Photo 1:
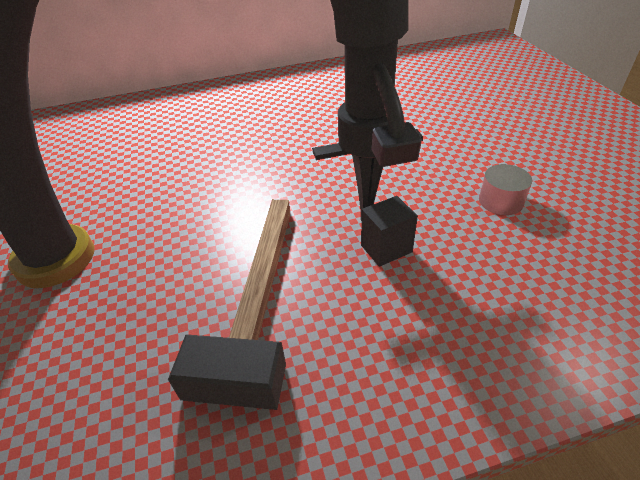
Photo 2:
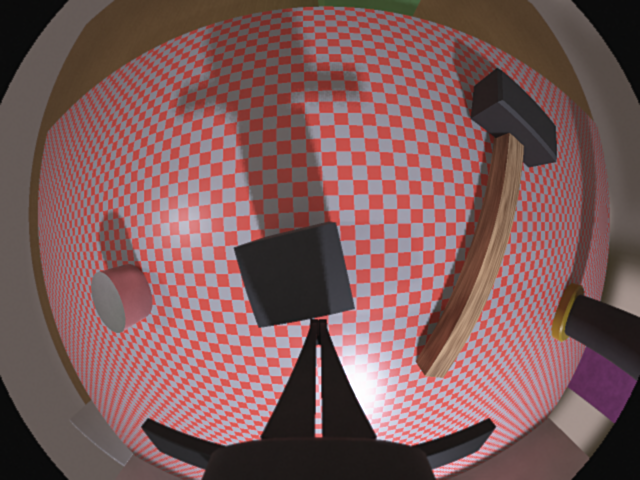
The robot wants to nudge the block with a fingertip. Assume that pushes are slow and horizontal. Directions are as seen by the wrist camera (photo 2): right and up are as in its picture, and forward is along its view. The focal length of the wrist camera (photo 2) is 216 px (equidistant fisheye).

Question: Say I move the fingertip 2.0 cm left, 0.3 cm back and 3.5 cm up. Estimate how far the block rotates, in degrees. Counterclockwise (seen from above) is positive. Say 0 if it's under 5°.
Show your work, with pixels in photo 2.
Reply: The push goes from (318, 323) to (289, 277).
In photo 2, it goes mostly up.
The center of mass is at (299, 265). Projected to the push's height, it's at (302, 259).
The push's line passes left of the center of mass.
Pushing up, left of the center of mass, turns it clockwise.
Answer: -22
